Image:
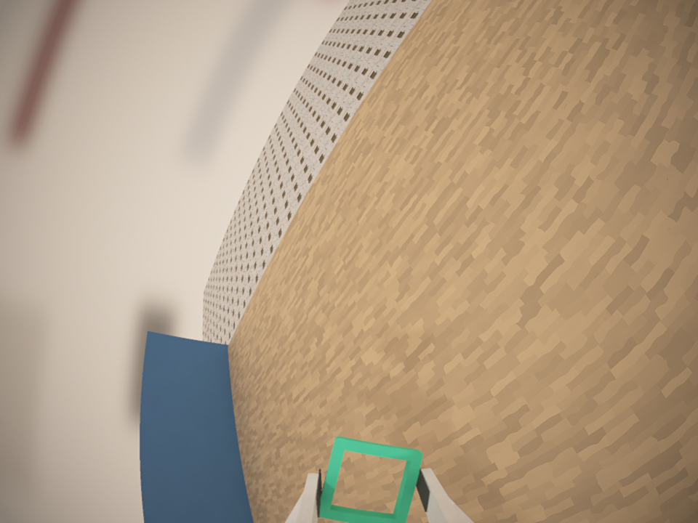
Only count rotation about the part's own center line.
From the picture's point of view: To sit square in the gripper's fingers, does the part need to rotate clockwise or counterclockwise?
Counterclockwise

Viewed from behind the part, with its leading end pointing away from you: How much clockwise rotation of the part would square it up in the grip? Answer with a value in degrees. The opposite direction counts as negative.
-13

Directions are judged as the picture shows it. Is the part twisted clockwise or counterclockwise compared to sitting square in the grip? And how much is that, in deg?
Clockwise, 13°
